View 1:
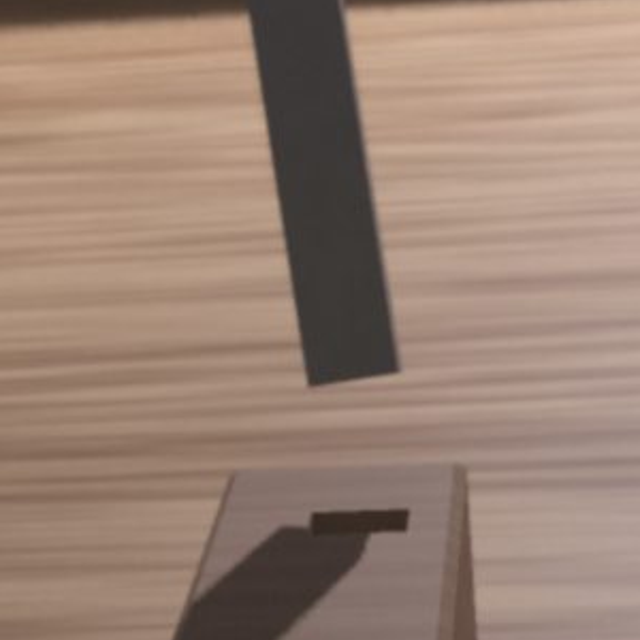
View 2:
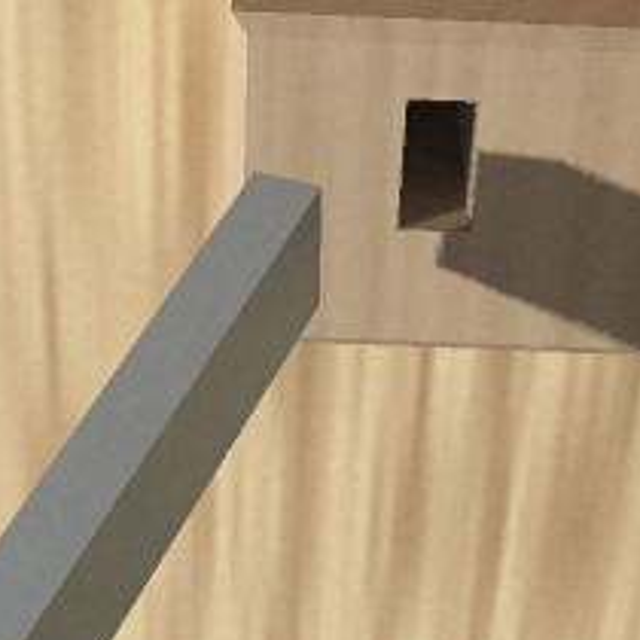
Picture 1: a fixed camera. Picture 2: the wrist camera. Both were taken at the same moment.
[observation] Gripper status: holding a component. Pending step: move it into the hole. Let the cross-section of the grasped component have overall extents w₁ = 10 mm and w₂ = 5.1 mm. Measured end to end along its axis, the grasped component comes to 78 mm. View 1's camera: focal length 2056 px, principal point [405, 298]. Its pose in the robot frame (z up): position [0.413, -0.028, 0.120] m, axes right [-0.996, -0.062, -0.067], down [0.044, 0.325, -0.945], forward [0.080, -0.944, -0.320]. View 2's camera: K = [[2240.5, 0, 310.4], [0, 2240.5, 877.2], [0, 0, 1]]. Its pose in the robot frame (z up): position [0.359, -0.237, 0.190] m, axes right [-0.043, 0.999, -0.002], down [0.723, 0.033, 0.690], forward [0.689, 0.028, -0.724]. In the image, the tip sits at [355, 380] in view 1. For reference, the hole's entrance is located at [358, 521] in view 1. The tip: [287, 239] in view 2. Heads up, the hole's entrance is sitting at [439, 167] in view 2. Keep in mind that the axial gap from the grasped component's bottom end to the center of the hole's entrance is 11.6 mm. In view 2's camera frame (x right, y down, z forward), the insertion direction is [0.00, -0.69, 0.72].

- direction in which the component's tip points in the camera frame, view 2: [0.35, -0.72, 0.60]
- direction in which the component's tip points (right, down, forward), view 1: [0.16, 0.99, -0.03]

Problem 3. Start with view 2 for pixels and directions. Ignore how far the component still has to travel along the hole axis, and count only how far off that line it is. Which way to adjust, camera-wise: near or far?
Far.
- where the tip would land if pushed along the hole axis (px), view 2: [289, 165]
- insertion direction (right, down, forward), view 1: [0.07, 0.94, 0.32]
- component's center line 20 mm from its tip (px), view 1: [327, 199]
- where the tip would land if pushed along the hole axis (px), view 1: [363, 477]
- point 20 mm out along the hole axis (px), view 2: [450, 298]
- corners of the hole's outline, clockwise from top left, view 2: [406, 98], [483, 102], [470, 232], [396, 229]
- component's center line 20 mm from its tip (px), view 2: [181, 401]

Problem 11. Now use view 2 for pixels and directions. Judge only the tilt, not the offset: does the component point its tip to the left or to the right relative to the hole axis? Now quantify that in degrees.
right, 21 deg

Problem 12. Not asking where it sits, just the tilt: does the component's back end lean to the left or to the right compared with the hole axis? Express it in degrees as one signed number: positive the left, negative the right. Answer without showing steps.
21
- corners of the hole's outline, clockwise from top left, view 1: [311, 512], [410, 508], [406, 531], [305, 535]
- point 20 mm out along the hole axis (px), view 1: [344, 344]

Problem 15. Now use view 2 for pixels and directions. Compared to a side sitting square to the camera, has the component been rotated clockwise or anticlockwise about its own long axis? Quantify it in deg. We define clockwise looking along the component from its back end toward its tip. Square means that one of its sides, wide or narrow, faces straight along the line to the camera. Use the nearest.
anticlockwise, 28 deg
